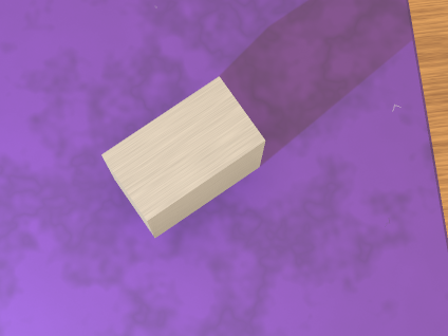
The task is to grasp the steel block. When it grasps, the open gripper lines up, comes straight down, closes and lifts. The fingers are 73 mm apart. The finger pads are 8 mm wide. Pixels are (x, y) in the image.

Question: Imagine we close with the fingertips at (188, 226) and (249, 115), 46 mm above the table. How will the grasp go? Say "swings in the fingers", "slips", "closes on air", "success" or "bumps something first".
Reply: slips
